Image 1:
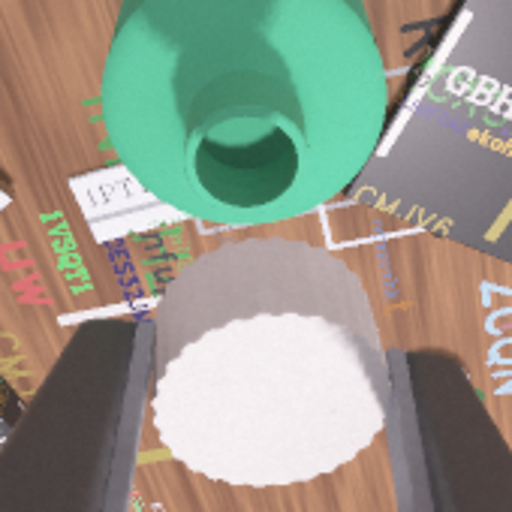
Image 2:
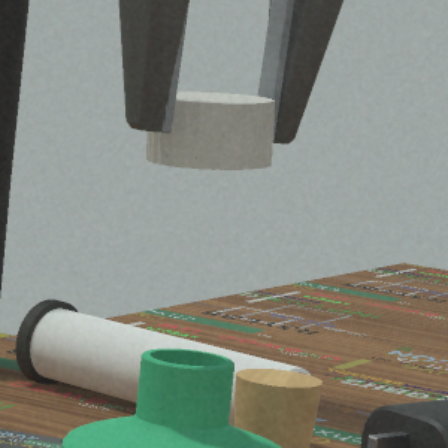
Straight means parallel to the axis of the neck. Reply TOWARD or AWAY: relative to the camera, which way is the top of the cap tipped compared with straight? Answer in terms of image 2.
TOWARD

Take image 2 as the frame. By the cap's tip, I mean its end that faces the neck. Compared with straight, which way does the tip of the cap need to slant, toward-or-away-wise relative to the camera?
Toward the camera

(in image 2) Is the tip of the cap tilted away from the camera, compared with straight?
Yes

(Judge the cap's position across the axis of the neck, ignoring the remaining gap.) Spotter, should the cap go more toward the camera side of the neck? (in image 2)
No

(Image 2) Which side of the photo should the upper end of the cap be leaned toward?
The right.

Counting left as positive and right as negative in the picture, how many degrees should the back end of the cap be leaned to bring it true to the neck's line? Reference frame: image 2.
-3°

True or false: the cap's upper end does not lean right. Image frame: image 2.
true
